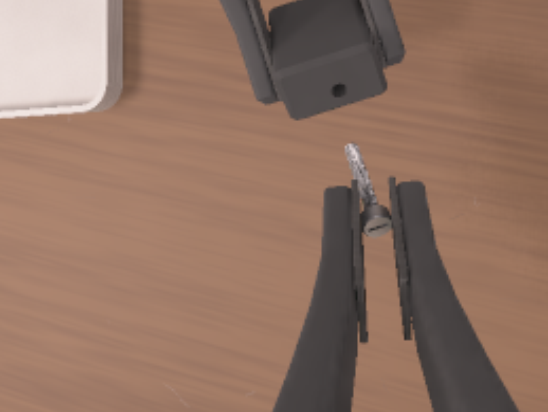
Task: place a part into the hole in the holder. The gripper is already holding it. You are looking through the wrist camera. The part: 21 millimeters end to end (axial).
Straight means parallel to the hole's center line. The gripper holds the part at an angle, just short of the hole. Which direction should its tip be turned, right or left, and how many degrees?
Right, 4 degrees

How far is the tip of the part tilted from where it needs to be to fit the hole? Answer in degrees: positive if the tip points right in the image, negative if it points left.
-4°

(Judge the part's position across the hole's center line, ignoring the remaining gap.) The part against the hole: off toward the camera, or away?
away
